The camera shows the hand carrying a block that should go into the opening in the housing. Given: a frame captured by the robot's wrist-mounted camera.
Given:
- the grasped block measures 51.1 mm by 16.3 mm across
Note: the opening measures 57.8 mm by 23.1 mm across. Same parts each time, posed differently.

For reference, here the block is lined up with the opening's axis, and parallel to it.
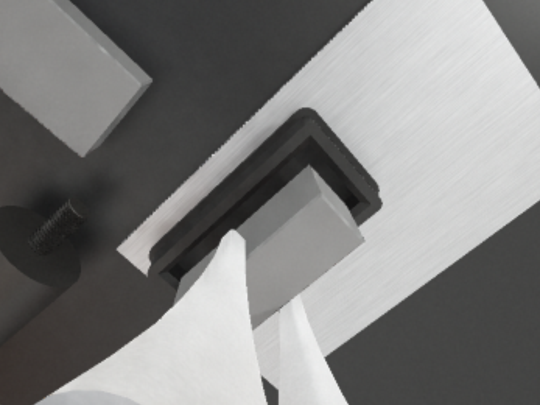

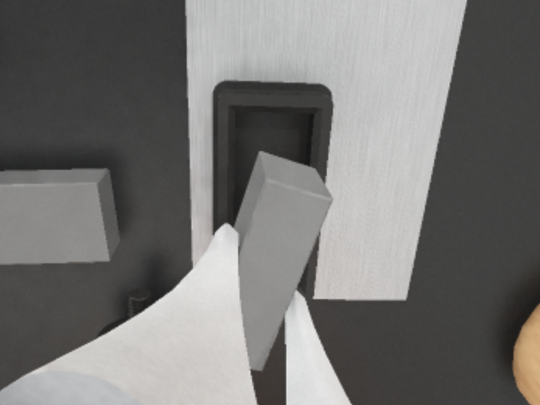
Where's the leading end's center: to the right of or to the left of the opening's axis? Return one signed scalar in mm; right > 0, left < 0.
-5.2

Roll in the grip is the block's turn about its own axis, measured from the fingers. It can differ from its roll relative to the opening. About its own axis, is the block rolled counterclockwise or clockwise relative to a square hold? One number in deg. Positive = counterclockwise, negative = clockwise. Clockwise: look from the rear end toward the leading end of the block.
29

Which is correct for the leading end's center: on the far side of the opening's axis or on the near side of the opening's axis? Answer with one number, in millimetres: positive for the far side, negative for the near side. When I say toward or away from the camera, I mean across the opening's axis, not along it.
4.7

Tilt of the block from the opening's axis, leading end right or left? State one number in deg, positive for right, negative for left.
-1

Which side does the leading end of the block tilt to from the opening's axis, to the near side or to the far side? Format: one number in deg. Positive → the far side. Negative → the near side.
1

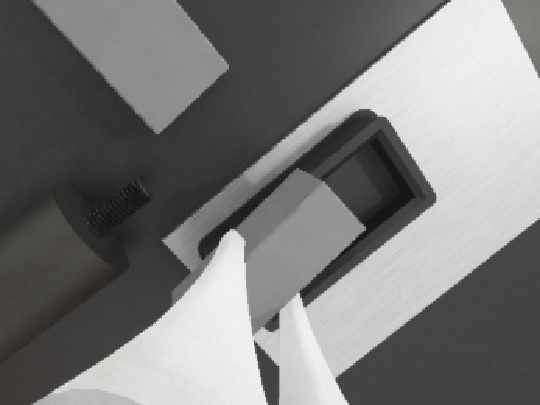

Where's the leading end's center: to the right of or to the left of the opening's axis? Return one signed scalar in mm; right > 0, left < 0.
-22.4

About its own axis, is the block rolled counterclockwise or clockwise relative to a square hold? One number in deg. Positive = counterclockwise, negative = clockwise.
0

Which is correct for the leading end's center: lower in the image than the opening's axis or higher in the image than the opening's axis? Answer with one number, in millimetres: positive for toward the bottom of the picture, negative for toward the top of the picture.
4.5

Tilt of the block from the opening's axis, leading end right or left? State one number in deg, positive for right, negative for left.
0

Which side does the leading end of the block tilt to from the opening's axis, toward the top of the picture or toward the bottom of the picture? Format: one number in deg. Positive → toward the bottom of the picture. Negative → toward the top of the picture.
0

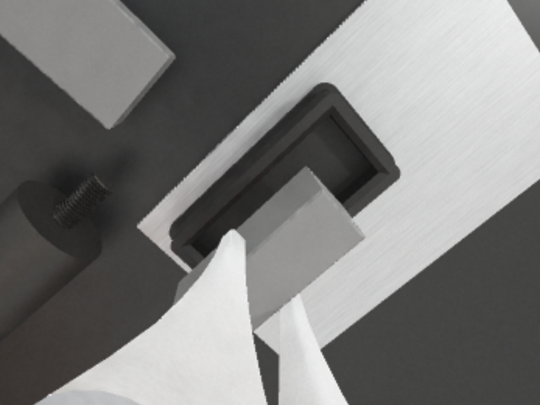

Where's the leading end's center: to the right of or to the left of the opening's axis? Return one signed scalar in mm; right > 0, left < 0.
-8.9

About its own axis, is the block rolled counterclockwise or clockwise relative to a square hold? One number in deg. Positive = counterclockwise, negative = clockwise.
0

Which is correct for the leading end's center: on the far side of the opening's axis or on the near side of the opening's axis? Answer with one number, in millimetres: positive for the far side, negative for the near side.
6.1

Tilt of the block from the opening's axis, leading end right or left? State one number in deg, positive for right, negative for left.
-1

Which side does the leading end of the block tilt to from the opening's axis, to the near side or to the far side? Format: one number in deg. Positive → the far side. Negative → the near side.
1

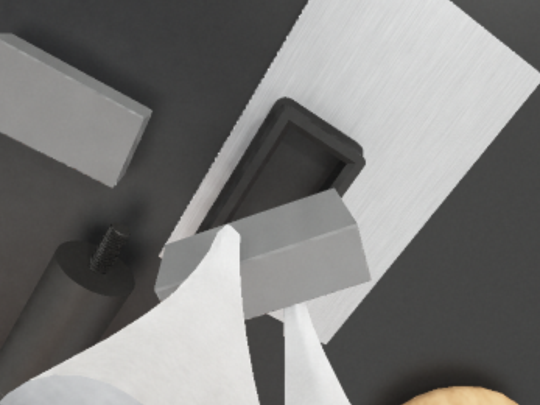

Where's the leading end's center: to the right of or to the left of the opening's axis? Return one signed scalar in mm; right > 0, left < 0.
-5.5

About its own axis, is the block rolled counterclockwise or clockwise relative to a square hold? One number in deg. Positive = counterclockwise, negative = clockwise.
-25

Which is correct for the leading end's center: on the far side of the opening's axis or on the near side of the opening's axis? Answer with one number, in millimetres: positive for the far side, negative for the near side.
-4.0

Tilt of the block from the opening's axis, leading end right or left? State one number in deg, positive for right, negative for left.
-2

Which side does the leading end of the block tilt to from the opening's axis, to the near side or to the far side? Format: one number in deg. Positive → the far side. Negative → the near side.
-2
